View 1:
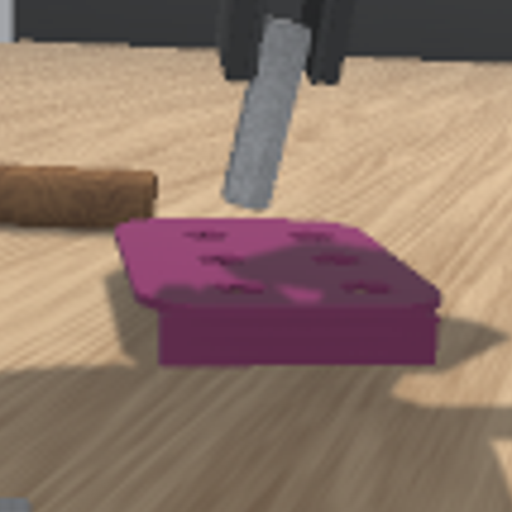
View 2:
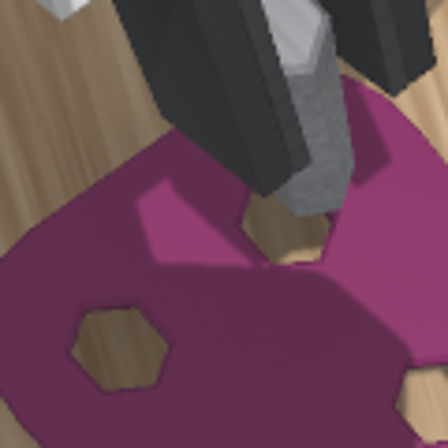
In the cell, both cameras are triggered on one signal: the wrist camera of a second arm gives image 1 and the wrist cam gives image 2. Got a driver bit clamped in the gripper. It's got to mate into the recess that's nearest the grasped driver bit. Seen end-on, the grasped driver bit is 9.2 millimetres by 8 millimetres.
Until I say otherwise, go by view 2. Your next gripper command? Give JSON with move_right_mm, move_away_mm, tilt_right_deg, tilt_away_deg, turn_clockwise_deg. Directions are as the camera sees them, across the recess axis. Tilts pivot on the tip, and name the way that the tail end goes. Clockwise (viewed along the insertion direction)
{"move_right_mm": -1.3, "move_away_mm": 1.1, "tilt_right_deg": 9, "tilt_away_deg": 6, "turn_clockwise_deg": 1}
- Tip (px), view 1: [244, 204]
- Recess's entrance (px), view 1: [241, 287]
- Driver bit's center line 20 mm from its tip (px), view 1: [271, 91]
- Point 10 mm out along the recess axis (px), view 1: [243, 232]
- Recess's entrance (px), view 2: [287, 220]
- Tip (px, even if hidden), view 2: [309, 174]
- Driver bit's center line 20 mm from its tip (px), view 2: [287, 87]
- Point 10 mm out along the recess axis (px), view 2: [294, 180]
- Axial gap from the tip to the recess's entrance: 14.7 mm
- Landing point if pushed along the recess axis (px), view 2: [297, 233]
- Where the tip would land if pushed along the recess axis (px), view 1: [240, 285]
